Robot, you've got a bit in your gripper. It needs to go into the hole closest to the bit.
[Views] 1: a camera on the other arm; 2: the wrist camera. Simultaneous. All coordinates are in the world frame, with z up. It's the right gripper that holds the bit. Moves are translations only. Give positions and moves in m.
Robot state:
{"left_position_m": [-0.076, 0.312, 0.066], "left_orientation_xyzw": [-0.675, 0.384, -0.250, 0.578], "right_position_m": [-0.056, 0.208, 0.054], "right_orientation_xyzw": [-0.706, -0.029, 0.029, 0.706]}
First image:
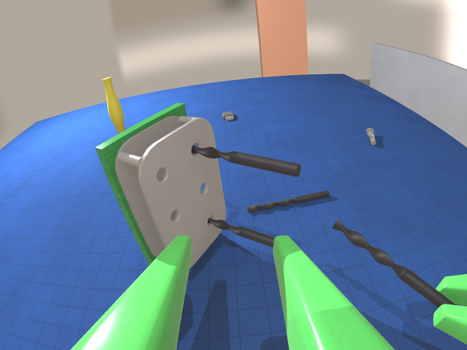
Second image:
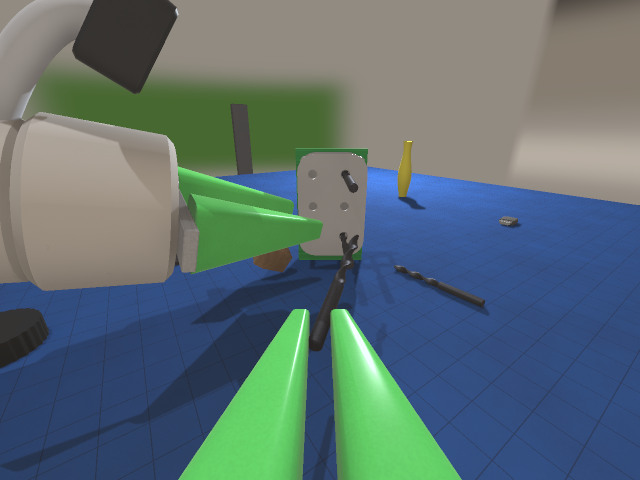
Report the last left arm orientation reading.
[-0.675, 0.384, -0.250, 0.578]
